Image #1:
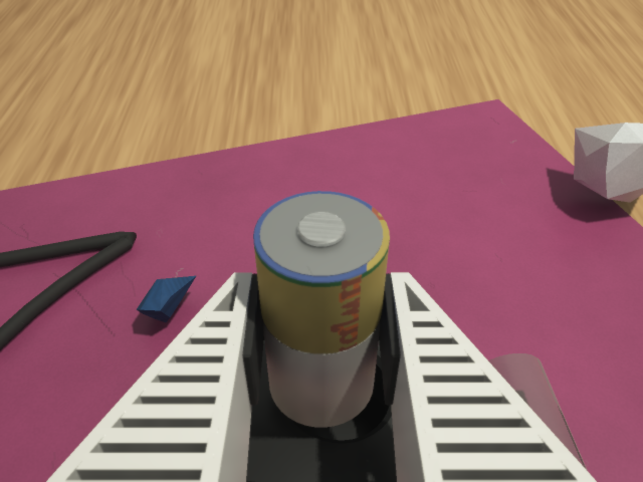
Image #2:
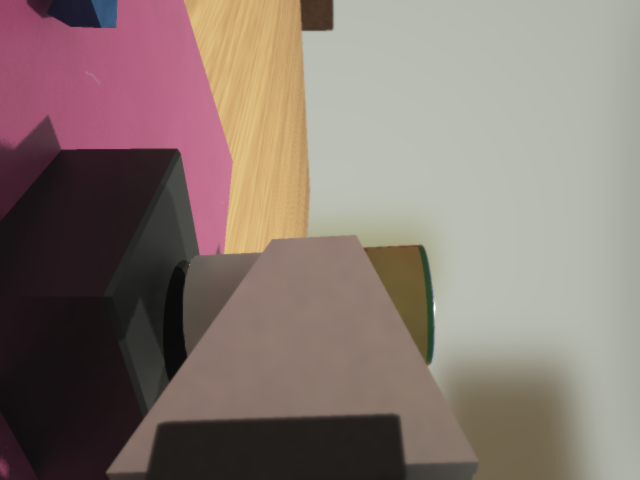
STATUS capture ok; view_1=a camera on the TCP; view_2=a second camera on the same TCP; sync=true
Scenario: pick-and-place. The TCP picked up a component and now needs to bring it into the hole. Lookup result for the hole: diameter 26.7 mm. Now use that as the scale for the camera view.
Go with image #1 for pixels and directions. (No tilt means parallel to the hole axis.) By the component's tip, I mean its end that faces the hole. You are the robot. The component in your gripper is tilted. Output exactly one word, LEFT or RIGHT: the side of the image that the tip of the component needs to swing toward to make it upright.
LEFT
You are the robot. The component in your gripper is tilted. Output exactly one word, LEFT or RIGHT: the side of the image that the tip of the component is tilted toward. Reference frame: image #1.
RIGHT
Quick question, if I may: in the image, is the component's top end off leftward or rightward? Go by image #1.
It is off 2° leftward.
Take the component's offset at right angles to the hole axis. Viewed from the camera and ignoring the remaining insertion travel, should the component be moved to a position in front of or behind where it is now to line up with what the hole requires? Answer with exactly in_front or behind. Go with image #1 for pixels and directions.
behind
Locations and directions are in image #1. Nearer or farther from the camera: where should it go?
farther
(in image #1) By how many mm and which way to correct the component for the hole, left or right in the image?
4.6 mm right
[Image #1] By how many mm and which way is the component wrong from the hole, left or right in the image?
4.6 mm left
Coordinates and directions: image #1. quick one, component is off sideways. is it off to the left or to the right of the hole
to the left
